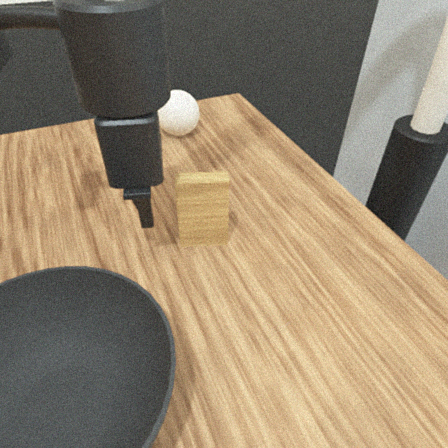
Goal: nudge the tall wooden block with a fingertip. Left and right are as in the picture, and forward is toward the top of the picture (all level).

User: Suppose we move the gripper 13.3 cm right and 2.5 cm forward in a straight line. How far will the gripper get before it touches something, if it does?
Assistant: About 2.5 cm
